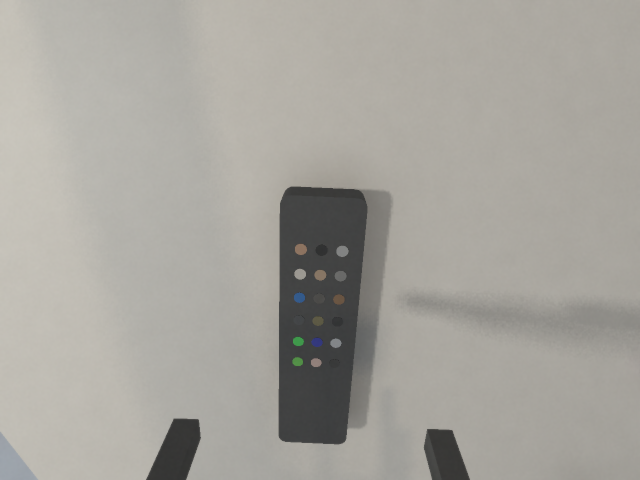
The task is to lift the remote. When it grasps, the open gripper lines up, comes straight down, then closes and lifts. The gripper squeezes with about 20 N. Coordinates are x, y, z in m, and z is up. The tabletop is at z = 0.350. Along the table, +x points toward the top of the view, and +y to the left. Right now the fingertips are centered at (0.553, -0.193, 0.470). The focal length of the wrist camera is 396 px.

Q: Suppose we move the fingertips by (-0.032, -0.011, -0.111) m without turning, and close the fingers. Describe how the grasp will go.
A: It's held firmly, and lifts cleanly.

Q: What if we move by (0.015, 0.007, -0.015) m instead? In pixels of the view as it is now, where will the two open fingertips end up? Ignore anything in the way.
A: (190, 366) and (401, 374)

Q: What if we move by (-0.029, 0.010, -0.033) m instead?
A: (207, 416) and (381, 423)
